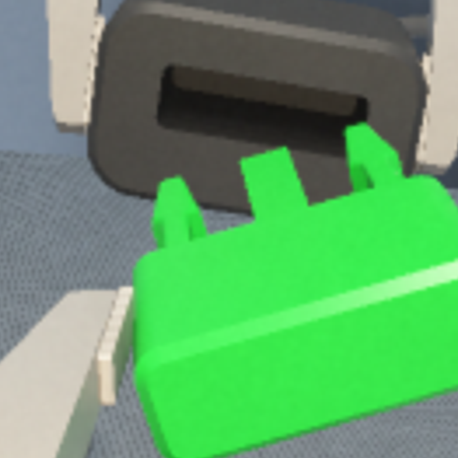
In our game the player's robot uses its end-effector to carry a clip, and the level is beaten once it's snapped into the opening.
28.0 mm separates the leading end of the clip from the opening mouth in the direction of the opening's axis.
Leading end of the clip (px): (272, 185)
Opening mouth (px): (262, 112)
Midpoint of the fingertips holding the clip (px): (318, 306)
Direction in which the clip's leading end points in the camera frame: [-0.11, -0.38, 0.92]
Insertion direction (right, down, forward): [0.00, -0.36, 0.93]
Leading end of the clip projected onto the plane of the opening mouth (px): (276, 123)
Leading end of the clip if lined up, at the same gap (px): (255, 172)
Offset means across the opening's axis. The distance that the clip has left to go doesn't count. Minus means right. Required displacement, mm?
1.7 mm
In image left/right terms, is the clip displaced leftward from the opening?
No
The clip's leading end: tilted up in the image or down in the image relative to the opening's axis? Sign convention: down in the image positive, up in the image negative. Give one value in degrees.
-1
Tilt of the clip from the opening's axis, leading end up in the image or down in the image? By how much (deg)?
Up, 1 deg
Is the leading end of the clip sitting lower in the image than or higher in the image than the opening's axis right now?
Lower
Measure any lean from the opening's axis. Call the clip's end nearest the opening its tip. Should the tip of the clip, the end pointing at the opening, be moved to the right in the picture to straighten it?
Yes
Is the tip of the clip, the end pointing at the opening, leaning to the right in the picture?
No
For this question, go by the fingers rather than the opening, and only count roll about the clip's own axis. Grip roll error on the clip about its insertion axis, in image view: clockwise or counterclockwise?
counterclockwise
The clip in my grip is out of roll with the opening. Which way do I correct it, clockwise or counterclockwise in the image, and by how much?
Clockwise, by 24°.
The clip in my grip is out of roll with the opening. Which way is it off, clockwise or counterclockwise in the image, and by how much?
Counterclockwise, by 24°.
